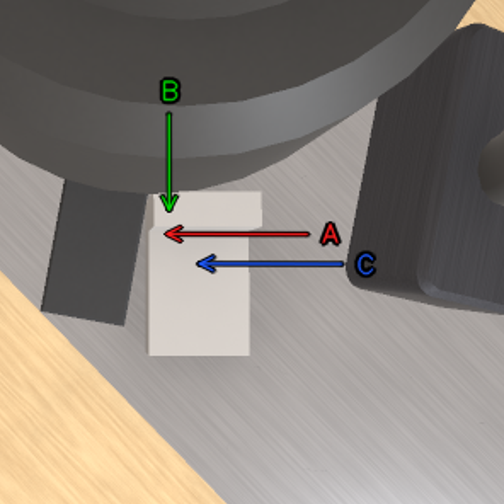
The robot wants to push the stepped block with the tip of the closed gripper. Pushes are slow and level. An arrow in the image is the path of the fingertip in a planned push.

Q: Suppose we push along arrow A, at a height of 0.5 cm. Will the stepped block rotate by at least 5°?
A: Yes.
